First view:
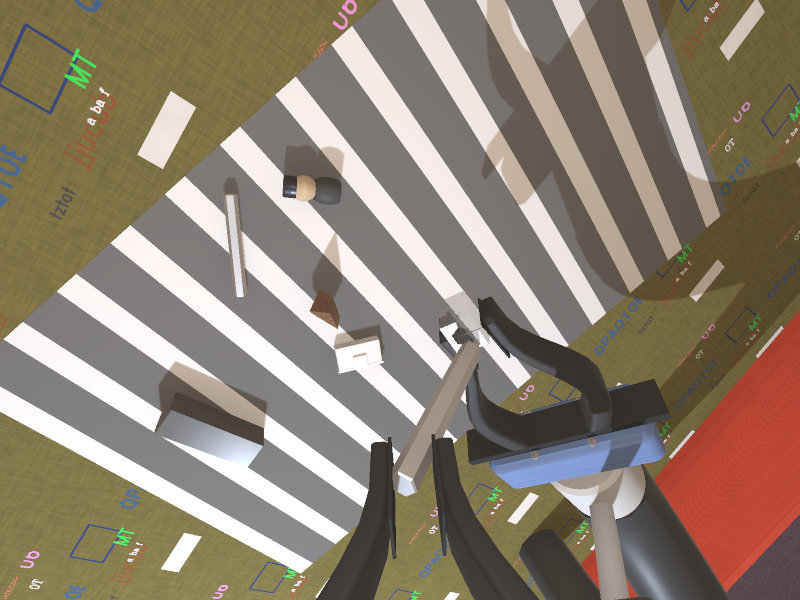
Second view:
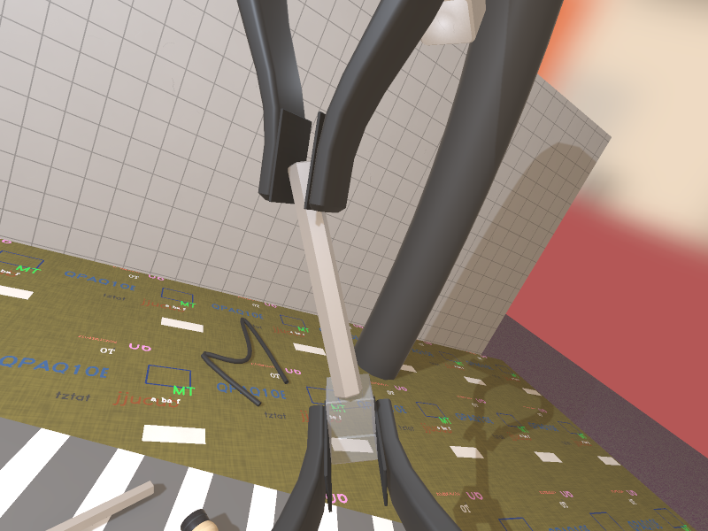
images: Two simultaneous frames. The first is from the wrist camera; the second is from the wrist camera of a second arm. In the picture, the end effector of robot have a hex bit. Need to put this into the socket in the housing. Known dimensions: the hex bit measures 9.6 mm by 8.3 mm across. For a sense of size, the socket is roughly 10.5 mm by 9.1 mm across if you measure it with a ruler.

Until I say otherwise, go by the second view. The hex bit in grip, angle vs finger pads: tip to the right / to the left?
right
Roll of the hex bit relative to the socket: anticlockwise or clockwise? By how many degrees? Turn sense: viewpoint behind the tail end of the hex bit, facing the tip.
14° clockwise
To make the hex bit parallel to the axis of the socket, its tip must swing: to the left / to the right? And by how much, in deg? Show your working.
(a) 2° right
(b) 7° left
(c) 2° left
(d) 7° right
Tip at (349, 393)
50 mm back along its center line: (318, 244)
If it were straight, that would be at (337, 243)
The difference has a component of 20.2 px to the left
At about 3.17 px/mm, that's 20.2 / 3.17 = 6.4 mm
Its tail end leans asin(6.4 / 50) = 7° that way, so its tip points to the right
Answer: b
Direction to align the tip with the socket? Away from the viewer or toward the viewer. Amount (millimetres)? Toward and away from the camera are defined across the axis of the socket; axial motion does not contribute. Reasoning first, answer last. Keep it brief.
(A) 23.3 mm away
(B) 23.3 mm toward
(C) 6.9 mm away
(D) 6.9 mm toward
The second view: tip at (349, 393), socket at (348, 386)
The first view: tip at (471, 349), socket at (463, 336)
Let g be the gap along the axis, d the offset away from the second view's camera, and s the offset to the right in the second view
s ≈ 0.0 mm
In the second view it looks -2.2 mm out along the axis: 0.87 g + 0.49 d = -2.2
In the first view it looks 5.3 mm out along the axis: 0.63 g - 0.65 d - 0.43 s = 5.3
Solving: g = 1.3 mm, d = -6.9 mm
Answer: C
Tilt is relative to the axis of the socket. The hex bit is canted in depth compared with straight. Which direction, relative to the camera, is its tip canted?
Toward the camera
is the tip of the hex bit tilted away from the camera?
no
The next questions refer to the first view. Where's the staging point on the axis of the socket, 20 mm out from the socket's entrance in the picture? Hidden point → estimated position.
(461, 367)
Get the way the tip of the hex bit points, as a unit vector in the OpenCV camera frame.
[0.40, -0.42, 0.82]
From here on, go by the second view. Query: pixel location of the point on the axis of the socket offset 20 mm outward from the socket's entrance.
(344, 332)
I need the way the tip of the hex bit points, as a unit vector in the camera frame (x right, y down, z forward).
[0.21, 0.98, -0.02]
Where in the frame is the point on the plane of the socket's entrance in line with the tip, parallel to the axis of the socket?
(349, 397)
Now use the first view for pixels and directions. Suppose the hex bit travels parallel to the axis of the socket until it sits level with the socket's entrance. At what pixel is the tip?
(471, 347)
